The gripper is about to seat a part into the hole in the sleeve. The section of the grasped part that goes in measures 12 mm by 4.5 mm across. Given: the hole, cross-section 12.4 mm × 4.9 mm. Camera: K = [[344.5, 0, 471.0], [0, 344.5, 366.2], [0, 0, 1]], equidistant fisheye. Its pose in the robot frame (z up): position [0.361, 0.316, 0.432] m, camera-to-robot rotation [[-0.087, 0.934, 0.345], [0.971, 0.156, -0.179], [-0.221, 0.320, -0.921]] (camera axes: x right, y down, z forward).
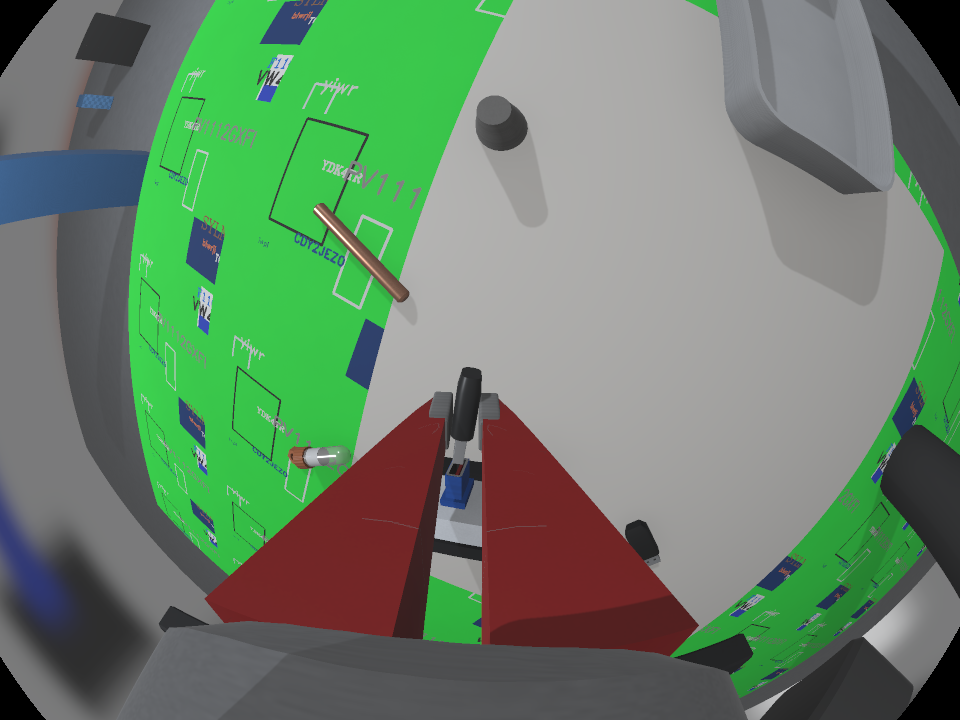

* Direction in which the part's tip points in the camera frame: [-0.15, 0.92, 0.35]
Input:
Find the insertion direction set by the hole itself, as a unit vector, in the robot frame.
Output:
[1.00, 0.07, 0.00]
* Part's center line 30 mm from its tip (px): (468, 393)
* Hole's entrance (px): (457, 466)
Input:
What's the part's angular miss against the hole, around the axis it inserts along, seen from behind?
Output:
11.7 degrees counterclockwise
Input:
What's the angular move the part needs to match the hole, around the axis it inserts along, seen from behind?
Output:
11.7 degrees clockwise
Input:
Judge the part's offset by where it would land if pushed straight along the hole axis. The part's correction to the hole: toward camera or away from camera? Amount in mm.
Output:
Away from camera, 3.2 mm.
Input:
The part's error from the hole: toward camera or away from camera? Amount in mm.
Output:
Toward camera, 3.2 mm.
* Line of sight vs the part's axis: 54.3°
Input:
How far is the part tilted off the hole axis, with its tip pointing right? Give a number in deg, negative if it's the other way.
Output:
-7.4
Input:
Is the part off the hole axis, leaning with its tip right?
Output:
No
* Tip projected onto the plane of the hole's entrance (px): (458, 470)
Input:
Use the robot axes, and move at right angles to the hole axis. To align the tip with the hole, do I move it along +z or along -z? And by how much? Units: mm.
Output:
-z, 3.0 mm
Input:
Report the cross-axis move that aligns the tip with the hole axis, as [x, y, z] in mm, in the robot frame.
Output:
[0.1, -1.1, -3.0]
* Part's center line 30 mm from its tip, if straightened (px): (458, 391)
